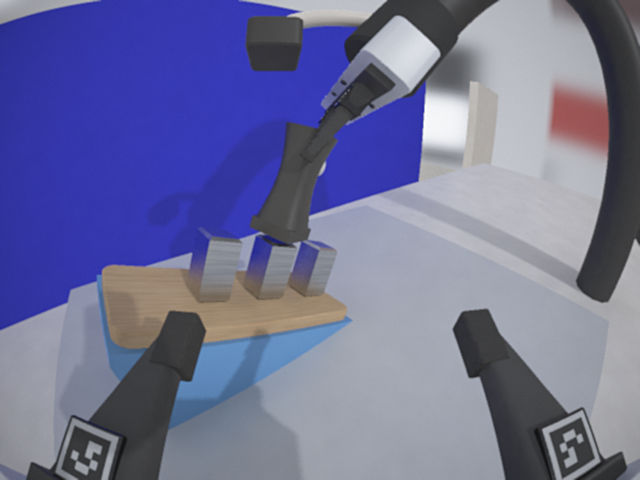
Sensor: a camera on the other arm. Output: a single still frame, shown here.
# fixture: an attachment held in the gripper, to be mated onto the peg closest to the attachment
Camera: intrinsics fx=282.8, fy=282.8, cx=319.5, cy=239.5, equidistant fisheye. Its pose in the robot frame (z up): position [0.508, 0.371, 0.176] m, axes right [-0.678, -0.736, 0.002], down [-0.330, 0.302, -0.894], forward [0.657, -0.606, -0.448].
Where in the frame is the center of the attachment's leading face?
(279, 233)
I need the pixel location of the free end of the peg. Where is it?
(277, 239)
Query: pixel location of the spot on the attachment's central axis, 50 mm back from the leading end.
(299, 169)
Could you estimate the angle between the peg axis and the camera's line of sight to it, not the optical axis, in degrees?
78.1 degrees
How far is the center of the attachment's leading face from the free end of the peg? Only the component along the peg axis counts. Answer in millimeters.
4 mm
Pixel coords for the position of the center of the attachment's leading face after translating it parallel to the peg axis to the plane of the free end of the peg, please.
(277, 239)
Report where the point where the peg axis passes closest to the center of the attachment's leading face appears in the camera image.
(278, 233)
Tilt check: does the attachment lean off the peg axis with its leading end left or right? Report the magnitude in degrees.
Left, 0.7 degrees
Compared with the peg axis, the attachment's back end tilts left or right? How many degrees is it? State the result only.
Right, 0.7 degrees
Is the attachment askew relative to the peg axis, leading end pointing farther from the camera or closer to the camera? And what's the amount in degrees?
Farther, 2.3 degrees
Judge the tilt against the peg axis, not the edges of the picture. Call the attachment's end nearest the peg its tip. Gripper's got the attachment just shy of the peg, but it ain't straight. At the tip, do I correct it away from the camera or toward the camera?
Toward
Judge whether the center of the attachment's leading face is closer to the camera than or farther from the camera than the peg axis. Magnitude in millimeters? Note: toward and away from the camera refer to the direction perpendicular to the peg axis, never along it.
Can't tell exactly from this view: probably between 2 mm closer and 13 mm farther. I'd look again from closer, or from another side.
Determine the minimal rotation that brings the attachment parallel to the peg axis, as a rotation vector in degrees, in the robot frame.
[1, 2, 1]
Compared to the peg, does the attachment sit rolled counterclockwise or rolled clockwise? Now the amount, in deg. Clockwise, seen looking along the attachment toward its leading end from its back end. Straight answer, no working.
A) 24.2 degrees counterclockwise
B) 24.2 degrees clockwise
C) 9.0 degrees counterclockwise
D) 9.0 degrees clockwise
A
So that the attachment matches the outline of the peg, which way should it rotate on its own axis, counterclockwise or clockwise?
Clockwise
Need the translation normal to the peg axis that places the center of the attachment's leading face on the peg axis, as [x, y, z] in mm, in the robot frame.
[-1.3, 1.5, 0.6]
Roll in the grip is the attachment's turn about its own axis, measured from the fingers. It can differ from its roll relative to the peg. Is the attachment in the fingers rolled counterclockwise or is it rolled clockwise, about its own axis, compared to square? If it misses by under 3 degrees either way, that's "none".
Clockwise
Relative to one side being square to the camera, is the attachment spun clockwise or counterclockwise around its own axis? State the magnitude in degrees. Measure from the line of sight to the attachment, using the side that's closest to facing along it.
Clockwise, 25.8 degrees
